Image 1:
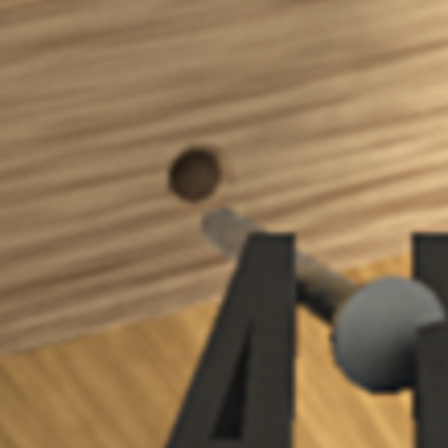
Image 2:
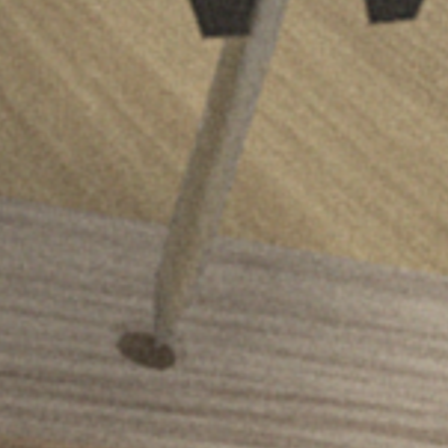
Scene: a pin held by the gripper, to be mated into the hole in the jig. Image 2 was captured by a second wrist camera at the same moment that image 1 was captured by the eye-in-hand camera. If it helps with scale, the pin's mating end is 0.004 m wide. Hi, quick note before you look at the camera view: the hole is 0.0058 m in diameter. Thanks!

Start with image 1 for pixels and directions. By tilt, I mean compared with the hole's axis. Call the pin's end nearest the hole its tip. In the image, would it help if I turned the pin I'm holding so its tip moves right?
No
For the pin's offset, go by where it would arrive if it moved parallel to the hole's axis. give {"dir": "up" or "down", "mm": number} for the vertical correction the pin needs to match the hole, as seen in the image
{"dir": "up", "mm": 3}
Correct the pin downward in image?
No
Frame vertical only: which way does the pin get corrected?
Toward the top
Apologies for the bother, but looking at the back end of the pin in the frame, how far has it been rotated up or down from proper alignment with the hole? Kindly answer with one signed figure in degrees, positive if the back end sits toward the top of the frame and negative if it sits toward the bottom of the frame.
+5°
